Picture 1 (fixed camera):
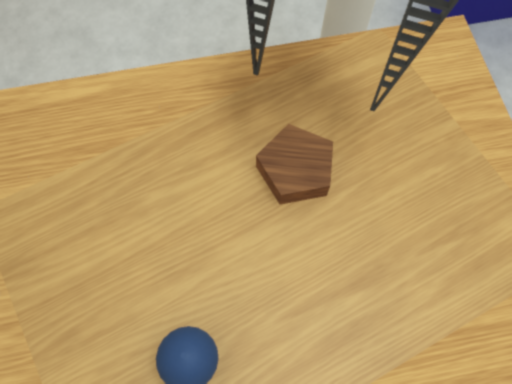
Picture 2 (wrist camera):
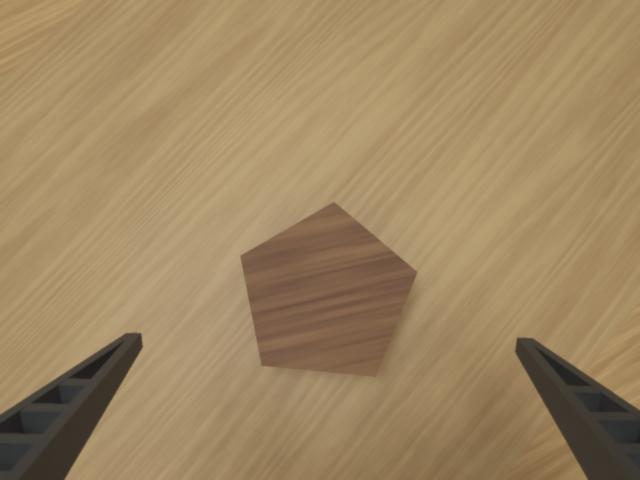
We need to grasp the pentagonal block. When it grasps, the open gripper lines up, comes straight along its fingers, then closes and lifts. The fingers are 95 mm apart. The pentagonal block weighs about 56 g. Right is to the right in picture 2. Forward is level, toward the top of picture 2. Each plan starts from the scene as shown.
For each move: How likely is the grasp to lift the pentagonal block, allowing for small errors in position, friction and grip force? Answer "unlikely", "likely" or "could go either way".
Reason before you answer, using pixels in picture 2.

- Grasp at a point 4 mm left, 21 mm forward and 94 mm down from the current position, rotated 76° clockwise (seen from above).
Open fingertips: [293, 194] and [343, 404]
Their height above the table: 14 mm
Way in: clear.
The fingers overlap it by 13 mm from their tips.
Width at the pads: 65 mm
Once gripped, the pads press on it about 20° from head-on.
Weight: about 56 g
Center of mass: [325, 295]
The pads can hold that.
Answer: likely

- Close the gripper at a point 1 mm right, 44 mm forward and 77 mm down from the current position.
Open fingertips: [215, 234] and [442, 236]
Their height above the table: 31 mm
Way in: clear.
Between the pads: nothing. They close 6 mm short of it.
Answer: unlikely

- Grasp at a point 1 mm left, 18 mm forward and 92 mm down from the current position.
Open fingertips: [216, 299] and [434, 301]
Their height above the table: 16 mm
Way in: clear.
The fingers overlap it by 11 mm from their tips.
Width at the pads: 67 mm
Once gripped, the pads press on it about 20° from head-on.
Weight: about 56 g
Center of mass: [325, 295]
The pads can hold that.
Answer: likely
